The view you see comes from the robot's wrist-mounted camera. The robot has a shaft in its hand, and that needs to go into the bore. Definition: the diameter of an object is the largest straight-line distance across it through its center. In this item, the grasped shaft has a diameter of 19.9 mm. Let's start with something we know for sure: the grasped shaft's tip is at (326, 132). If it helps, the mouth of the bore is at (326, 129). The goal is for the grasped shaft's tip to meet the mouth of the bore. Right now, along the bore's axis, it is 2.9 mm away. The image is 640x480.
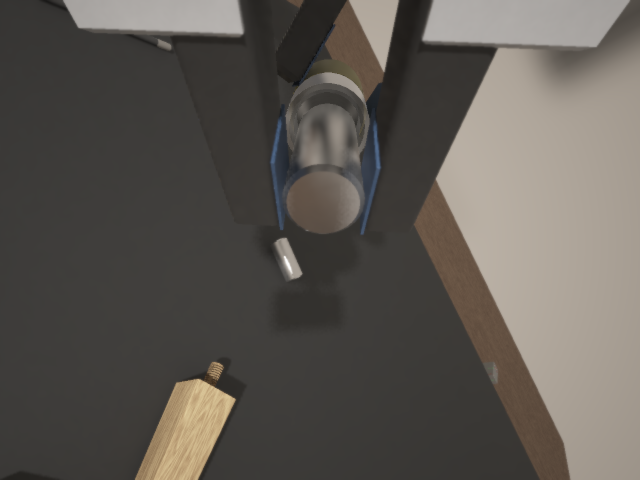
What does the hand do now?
It's lined up and straight, so slide it straight in.

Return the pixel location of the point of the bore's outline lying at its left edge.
(293, 128)

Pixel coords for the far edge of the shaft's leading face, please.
(325, 156)

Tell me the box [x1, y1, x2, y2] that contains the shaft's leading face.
[302, 106, 352, 156]

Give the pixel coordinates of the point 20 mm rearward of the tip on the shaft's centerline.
(325, 158)

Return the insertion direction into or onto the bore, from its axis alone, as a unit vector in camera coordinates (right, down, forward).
[0.05, -0.65, 0.76]

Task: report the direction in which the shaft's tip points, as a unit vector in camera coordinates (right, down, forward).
[0.05, -0.65, 0.75]

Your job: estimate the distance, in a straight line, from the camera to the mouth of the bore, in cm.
11.8 cm

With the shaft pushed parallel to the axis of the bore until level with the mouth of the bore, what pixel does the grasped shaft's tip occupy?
(327, 129)

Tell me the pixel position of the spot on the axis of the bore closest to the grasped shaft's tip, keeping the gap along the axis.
(326, 133)
